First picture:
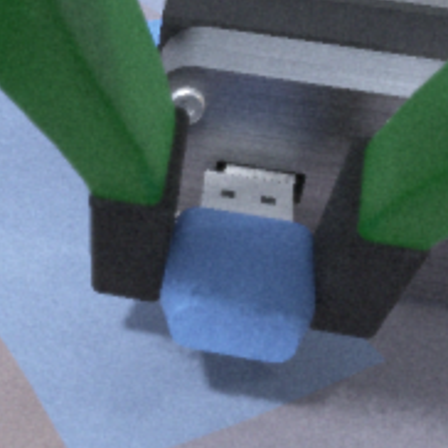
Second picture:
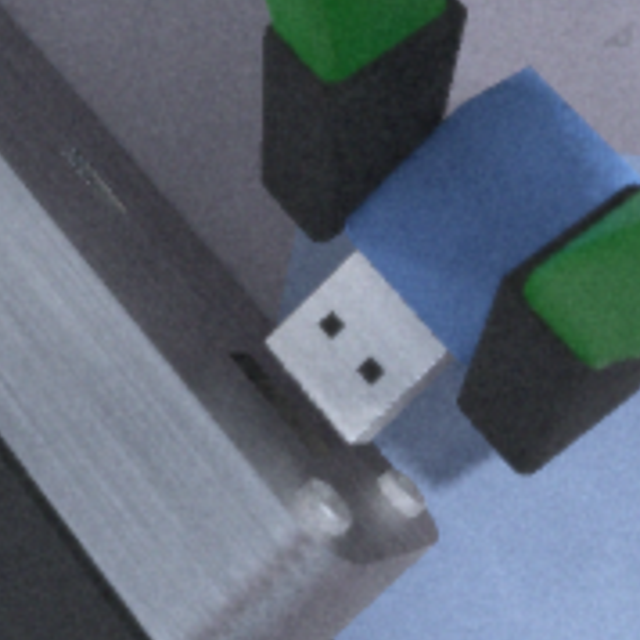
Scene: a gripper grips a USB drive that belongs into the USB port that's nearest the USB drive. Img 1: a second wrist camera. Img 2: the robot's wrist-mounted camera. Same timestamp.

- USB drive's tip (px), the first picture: (247, 190)
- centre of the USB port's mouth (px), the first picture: (258, 182)
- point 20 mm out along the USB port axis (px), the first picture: (254, 256)
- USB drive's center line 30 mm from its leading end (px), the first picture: (235, 320)
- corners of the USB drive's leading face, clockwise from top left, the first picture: (206, 169), (294, 183), (287, 211), (201, 197)
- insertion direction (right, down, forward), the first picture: [0.16, -0.54, 0.83]
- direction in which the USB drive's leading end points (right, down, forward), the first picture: [0.17, -0.57, 0.81]
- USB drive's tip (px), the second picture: (314, 393)
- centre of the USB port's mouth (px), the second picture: (280, 403)
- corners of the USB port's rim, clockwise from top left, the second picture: (225, 351), (248, 352), (335, 455), (313, 458)
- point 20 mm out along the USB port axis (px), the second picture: (439, 244)
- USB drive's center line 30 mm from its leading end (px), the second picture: (566, 148)
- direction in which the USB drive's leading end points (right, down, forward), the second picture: [-0.68, 0.69, 0.24]
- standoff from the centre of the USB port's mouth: 3.0 mm
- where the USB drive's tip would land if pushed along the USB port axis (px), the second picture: (290, 416)
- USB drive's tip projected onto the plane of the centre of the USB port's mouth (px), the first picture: (247, 180)
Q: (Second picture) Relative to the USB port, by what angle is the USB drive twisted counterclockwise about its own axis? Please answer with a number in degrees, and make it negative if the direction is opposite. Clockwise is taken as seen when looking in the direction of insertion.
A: 0.0
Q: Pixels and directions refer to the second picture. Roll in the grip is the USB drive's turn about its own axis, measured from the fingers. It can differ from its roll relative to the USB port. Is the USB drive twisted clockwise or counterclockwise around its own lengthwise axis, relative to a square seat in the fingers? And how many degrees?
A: 0.0°
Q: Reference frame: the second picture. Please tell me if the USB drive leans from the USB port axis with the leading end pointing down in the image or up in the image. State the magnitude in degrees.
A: up, 0.7°
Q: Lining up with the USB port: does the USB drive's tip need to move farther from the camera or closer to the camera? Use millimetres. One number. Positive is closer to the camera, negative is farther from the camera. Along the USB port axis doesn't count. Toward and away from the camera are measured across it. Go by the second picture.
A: -0.4
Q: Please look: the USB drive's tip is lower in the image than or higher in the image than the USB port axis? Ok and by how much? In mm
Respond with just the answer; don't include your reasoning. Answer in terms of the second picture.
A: lower, 1.5 mm
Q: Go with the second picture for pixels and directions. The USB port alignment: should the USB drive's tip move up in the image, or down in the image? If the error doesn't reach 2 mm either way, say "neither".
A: neither
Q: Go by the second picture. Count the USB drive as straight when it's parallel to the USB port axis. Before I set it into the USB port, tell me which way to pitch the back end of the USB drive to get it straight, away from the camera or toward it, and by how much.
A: Toward the camera by 1.8°
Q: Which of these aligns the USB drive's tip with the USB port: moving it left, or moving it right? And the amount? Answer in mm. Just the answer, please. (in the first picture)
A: right, 1.5 mm
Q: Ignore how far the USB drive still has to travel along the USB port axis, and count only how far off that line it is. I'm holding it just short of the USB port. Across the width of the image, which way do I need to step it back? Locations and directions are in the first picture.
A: To the right.
